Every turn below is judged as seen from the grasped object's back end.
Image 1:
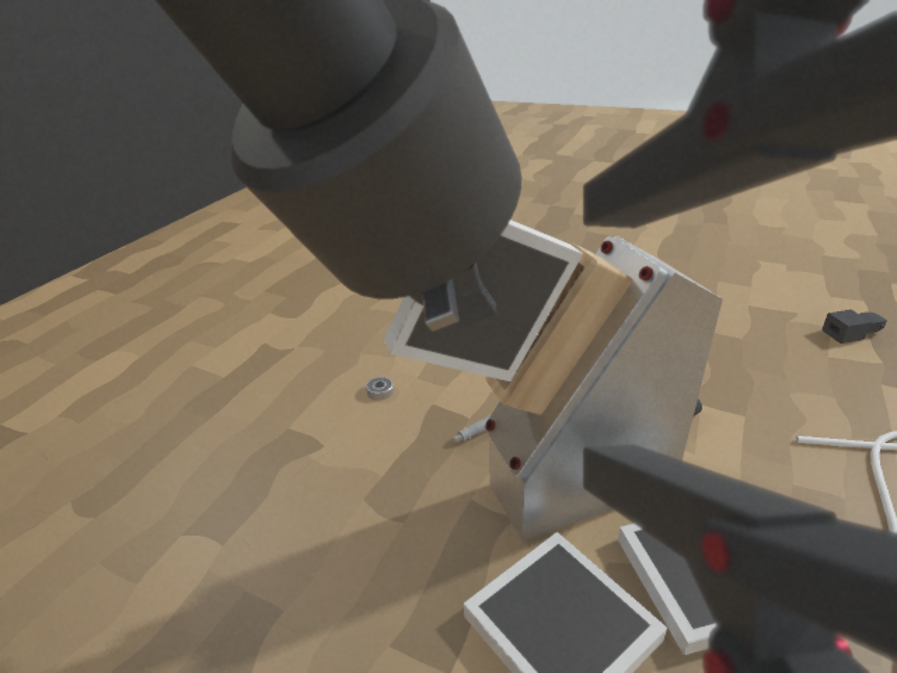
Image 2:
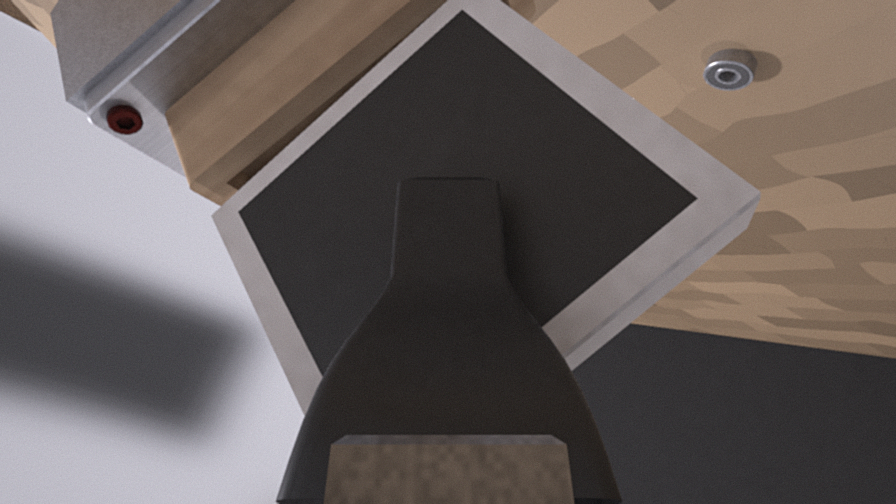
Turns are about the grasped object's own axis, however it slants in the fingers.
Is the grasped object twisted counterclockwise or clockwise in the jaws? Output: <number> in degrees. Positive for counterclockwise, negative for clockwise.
25
